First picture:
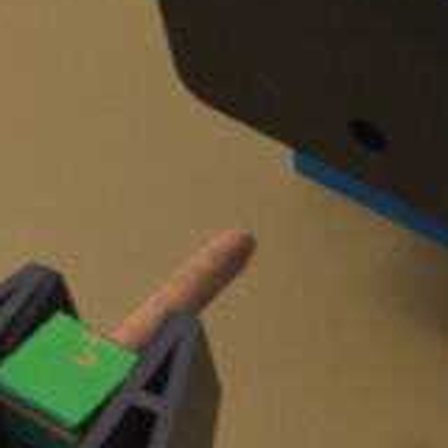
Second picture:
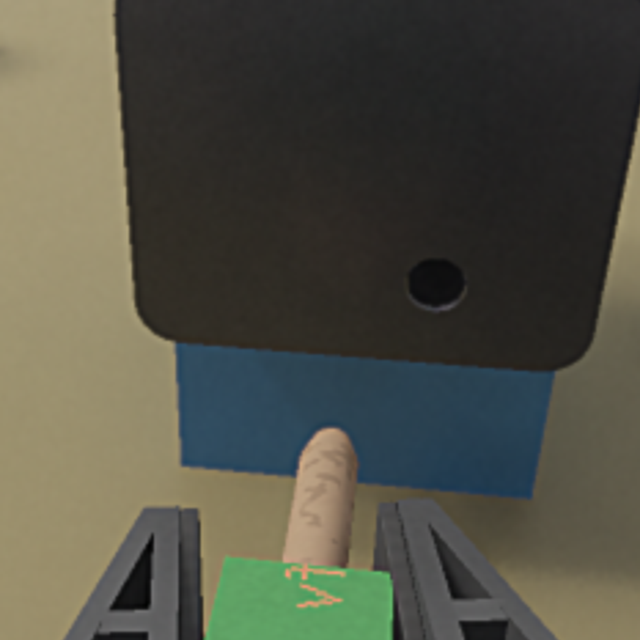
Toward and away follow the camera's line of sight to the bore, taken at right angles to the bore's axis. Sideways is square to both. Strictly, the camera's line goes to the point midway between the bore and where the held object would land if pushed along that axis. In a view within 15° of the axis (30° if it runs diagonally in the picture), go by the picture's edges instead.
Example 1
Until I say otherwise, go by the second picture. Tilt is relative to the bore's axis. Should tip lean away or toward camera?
toward

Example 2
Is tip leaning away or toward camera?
away

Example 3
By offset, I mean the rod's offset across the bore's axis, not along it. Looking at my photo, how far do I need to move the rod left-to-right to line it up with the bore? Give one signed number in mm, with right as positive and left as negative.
+8 mm

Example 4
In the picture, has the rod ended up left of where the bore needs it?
Yes

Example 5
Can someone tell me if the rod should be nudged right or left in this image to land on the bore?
It should be nudged right.

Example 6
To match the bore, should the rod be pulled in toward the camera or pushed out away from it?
Pulled in
